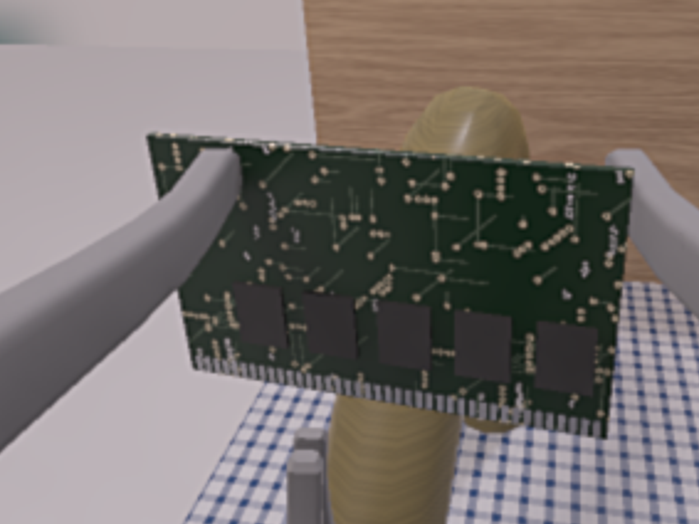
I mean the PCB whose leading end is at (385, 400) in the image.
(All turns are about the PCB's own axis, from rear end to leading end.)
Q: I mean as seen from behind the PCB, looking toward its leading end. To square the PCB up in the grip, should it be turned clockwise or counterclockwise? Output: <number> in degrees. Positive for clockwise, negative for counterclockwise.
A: -16
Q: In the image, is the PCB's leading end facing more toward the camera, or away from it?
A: away
